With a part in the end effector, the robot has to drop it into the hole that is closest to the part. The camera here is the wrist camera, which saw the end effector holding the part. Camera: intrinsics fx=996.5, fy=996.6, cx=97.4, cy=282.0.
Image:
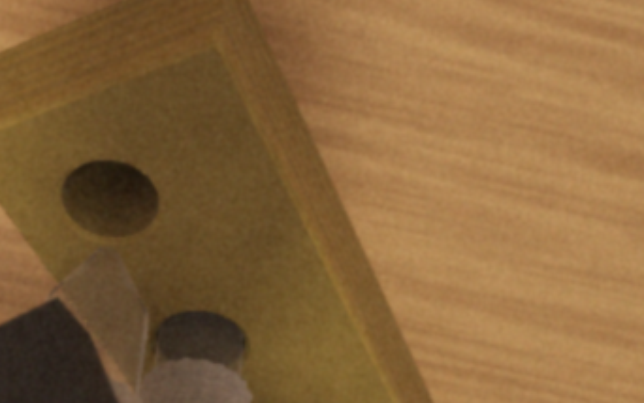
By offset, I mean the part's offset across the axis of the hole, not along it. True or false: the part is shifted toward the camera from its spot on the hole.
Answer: False

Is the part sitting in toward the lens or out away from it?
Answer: out

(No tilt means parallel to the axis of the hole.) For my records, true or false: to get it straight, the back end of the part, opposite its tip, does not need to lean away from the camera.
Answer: False

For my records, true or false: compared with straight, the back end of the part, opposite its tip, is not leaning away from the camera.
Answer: True

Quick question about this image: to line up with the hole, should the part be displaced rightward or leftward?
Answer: It should be displaced leftward.

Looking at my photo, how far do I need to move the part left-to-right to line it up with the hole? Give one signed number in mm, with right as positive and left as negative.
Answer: -1.1 mm
